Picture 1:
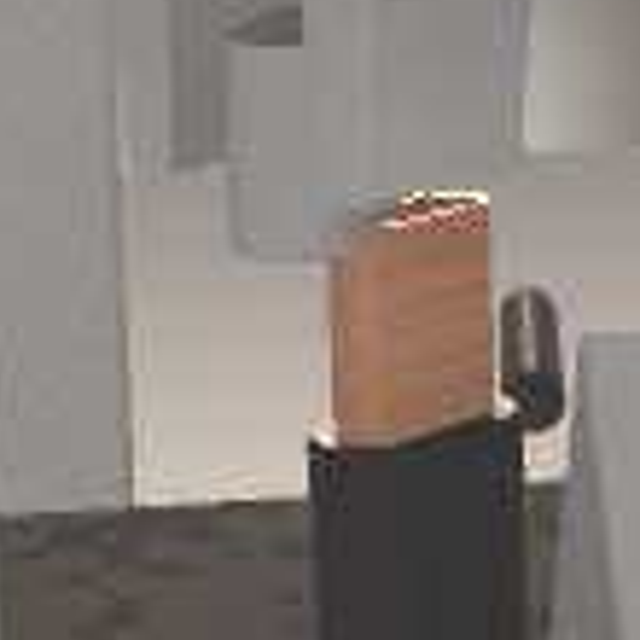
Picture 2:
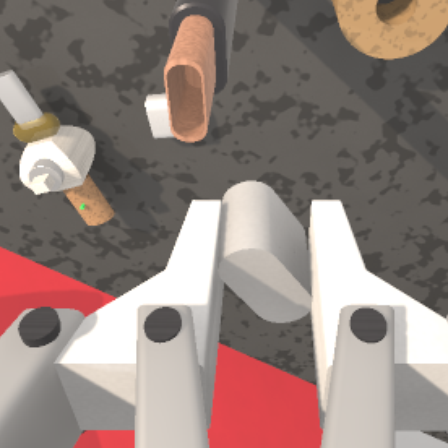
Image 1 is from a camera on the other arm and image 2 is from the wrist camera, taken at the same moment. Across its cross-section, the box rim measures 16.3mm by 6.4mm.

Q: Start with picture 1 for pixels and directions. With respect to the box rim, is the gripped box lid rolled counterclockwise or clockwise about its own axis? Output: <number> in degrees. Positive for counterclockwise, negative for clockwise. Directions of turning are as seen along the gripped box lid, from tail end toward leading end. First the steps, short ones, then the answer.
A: Across its leading end, its midline runs from (253, 227) to (381, 233)
Matched to the box rim, that would run from (273, 220) to (363, 241)
So it's rolled about 32° counterclockwise
=> 32
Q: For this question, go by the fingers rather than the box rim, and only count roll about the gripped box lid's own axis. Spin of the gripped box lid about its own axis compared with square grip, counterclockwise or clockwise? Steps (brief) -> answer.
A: Across its leading end, its midline runs from (253, 227) to (381, 233)
Square in the fingers, that would run from (273, 220) to (363, 241)
So it's rolled about 32° counterclockwise
=> counterclockwise
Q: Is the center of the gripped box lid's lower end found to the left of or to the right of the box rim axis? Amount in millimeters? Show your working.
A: Leading end at (317, 230), box rim at (408, 209)
Gap along the axis ≈ 4.2 mm
Pushed straight on, it lands at (319, 286)
Its miss has a component of 91.8 px left
Scale that way ≈ 12.71 px/mm
Offset = 91.8 / 12.71 = 7.2 mm
=> left, 7.2 mm
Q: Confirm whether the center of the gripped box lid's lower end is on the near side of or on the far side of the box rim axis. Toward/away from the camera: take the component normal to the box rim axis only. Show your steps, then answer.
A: Picture 1: leading end at (317, 230), box rim at (408, 209)
Picture 2: leading end at (265, 217), box rim at (186, 102)
Let g be the gap along the axis, d the offset away from picture 1's camera, and s the offset to the right in picture 1
s ≈ -7.2 mm
In picture 1 it looks -1.3 mm out along the axis: 0.98 g + 0.21 d = -1.3
In picture 2 it looks 19.0 mm across the axis (right is positive): -0.89 d + 0.45 s = 19.0
Solving: g = 4.0 mm, d = -25.0 mm
=> near side
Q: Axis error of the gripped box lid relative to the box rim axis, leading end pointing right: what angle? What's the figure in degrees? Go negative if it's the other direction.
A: -1
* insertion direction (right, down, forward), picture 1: [0.04, 1.00, 0.08]
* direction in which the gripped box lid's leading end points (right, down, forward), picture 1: [0.02, 1.00, 0.10]
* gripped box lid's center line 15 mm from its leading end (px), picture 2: (267, 285)
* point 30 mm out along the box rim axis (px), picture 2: (151, 240)
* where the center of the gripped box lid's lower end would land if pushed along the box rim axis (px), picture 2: (265, 201)
